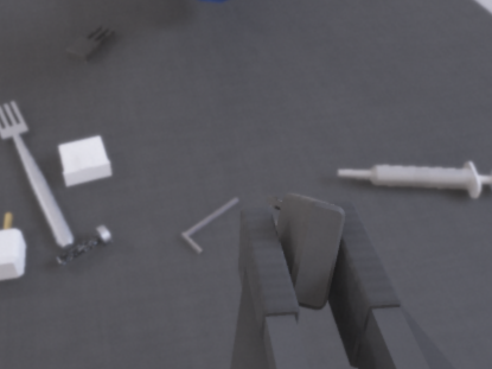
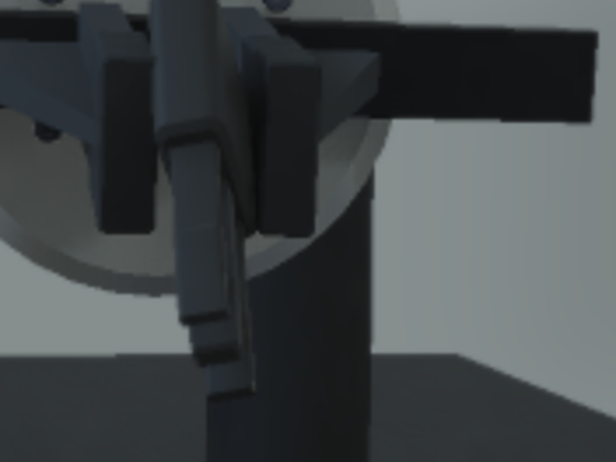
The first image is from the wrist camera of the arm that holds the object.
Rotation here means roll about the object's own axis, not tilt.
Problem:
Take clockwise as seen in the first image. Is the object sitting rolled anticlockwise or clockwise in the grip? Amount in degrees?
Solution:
Clockwise, 17°
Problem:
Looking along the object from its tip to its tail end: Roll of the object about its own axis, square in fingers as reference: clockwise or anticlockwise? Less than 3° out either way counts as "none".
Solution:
Anticlockwise
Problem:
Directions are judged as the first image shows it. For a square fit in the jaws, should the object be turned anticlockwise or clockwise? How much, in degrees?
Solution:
Anticlockwise, 17°
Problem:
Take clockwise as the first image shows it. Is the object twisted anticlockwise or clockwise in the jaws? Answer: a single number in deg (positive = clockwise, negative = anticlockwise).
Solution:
17
